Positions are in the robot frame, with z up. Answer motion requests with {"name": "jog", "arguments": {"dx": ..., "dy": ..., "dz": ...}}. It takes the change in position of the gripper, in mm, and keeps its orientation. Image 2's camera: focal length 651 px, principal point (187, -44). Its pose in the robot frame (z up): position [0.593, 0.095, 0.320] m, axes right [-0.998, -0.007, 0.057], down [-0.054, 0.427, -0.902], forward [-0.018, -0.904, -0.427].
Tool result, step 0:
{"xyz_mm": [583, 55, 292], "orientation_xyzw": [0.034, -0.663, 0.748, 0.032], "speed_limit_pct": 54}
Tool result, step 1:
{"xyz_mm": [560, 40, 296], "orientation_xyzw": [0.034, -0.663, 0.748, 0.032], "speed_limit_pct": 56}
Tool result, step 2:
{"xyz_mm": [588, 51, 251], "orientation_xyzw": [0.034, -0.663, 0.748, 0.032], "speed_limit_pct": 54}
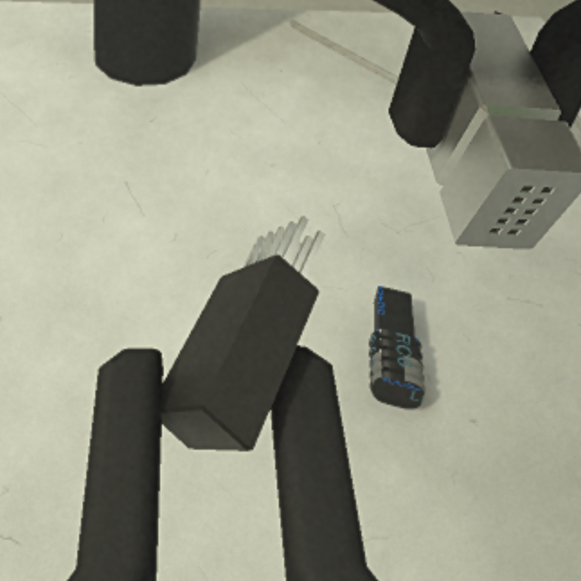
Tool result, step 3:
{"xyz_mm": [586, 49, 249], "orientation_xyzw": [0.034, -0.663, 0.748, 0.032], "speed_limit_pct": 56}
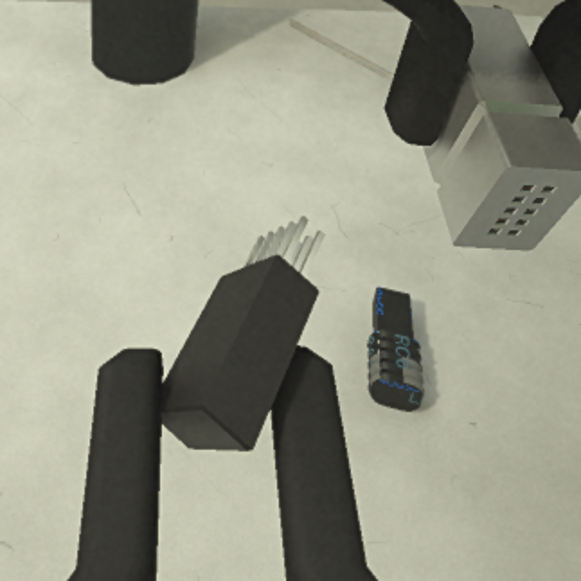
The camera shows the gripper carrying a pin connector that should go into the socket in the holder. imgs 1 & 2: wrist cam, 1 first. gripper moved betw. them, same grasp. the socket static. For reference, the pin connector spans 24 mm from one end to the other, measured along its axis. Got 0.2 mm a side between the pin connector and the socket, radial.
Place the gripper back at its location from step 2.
{"name": "jog", "arguments": {"dx": 2, "dy": 2, "dz": 2}}
